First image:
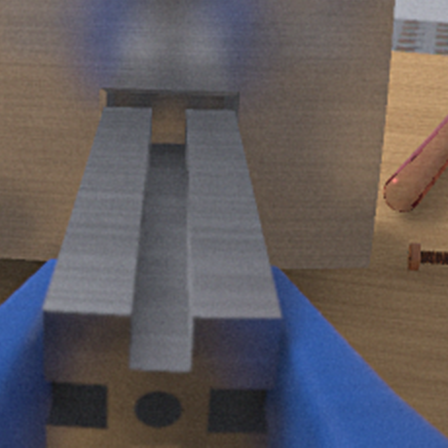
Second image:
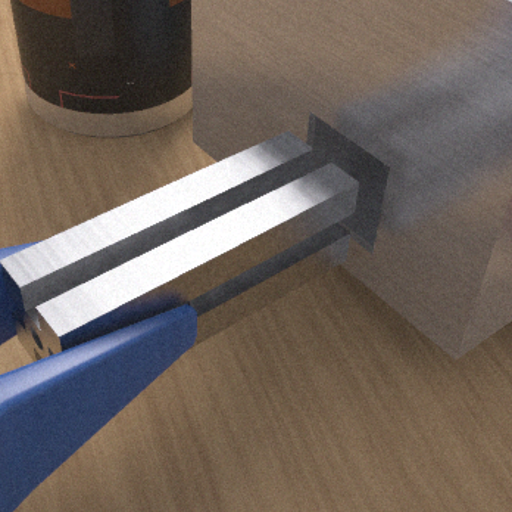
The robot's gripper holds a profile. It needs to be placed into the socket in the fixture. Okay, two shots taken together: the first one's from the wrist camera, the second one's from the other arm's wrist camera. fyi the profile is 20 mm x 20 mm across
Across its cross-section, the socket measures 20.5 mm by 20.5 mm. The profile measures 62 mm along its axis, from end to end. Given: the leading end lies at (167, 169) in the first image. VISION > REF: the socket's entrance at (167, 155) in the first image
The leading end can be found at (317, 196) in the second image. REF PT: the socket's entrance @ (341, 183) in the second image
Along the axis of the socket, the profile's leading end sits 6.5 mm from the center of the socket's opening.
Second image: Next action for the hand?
It's lined up and straight, so guide it straight in.
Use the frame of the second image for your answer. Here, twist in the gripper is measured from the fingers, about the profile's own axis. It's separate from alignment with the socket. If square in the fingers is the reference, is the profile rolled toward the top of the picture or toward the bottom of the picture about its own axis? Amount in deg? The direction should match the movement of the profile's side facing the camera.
0.0°
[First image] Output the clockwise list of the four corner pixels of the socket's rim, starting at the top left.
(105, 93), (233, 97), (226, 214), (104, 210)
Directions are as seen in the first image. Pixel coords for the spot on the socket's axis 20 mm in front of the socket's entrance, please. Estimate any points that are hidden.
(166, 203)
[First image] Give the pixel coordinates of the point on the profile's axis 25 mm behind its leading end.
(164, 237)
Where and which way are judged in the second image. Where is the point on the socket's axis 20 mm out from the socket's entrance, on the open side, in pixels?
(265, 222)
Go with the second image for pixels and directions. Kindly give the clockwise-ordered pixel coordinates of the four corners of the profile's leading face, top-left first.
(288, 130), (359, 182), (346, 260), (281, 207)
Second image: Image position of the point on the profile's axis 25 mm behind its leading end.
(216, 247)
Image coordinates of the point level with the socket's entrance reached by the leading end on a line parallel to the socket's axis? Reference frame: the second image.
(341, 183)
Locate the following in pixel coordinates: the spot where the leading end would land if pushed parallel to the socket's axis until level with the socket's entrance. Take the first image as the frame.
(167, 155)
